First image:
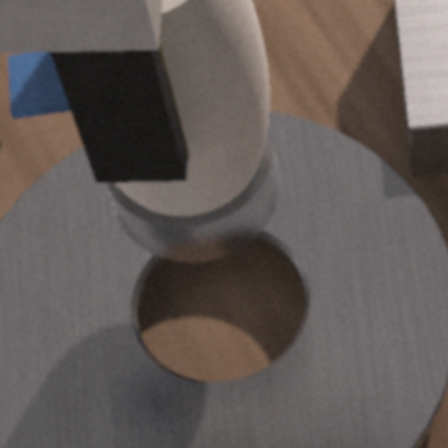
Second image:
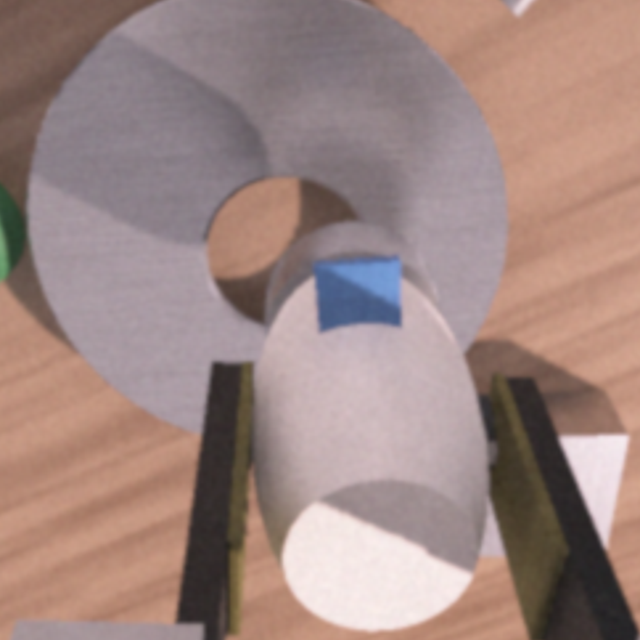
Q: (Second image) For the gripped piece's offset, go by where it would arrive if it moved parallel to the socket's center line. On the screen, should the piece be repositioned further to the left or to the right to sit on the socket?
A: It should be repositioned further to the left.
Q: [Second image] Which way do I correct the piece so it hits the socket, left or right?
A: left
